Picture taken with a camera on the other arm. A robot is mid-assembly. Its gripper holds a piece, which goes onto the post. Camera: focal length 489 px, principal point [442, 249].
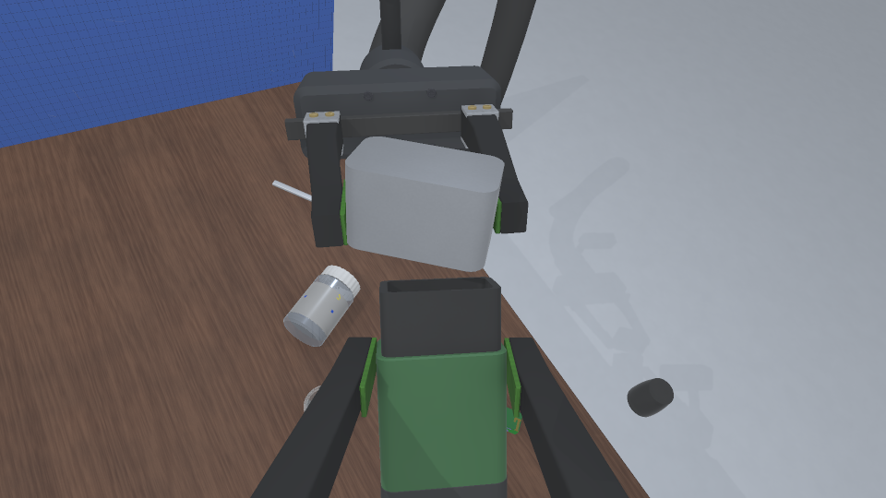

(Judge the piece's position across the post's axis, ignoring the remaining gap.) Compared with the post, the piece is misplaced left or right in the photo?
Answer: Left
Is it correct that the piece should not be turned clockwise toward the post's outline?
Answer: Yes
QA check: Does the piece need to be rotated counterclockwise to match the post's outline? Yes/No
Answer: Yes
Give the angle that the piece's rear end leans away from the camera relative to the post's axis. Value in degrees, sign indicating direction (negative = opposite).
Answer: -28
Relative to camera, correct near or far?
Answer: Far
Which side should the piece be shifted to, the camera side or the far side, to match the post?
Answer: The far side, 5.7 mm.
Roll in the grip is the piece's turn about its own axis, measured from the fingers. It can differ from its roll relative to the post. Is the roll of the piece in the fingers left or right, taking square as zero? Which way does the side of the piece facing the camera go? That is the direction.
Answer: left
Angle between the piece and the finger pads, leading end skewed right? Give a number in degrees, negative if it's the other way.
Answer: -5
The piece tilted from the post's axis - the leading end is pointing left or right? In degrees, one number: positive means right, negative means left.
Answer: -6
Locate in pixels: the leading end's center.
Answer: [420, 239]
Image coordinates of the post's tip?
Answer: [438, 284]
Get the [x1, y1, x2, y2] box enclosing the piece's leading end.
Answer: [341, 208, 492, 275]
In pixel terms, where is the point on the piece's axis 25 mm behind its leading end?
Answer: [426, 174]
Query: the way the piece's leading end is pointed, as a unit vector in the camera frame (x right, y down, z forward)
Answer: [-0.10, 0.81, 0.57]
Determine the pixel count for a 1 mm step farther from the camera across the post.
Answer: 0.6
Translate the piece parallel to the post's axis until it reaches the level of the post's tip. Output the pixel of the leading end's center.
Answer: [421, 288]
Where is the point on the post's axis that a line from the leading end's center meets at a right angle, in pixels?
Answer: [437, 236]
